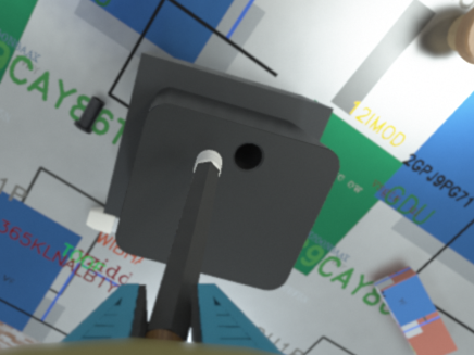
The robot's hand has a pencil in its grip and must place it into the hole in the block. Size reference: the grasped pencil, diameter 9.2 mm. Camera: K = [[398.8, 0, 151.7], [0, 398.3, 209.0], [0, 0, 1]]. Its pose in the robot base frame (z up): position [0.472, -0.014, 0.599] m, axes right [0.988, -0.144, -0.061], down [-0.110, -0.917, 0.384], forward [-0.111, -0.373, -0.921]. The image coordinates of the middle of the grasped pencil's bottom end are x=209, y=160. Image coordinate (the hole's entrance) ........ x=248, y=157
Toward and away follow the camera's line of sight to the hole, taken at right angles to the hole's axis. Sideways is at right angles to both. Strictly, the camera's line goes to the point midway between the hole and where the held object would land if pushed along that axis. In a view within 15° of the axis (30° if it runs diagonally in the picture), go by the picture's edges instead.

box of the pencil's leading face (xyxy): [199, 151, 219, 169]
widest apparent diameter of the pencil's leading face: 20 px
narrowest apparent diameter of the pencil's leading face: 18 px
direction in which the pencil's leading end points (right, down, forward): [0.22, -0.52, 0.83]
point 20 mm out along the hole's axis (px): x=257, y=172
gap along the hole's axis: 10.4 mm
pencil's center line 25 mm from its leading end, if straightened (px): x=215, y=182
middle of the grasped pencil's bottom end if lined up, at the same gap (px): x=253, y=164

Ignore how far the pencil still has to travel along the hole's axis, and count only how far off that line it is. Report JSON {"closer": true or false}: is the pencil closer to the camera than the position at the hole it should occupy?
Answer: {"closer": true}

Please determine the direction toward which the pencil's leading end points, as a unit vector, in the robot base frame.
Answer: [0.18, 0.13, -0.97]

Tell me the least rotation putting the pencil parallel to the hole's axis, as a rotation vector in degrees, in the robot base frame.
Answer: [-8, 11, 0]

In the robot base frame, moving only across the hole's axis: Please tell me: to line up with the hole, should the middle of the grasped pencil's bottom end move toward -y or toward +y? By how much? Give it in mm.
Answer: -y, 3.5 mm

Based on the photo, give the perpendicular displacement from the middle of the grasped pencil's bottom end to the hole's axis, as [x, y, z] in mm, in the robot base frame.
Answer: [15.6, -3.5, 0.0]

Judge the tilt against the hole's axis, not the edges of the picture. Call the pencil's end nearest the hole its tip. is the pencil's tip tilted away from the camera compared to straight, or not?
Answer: no

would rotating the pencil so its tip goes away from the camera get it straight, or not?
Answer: yes
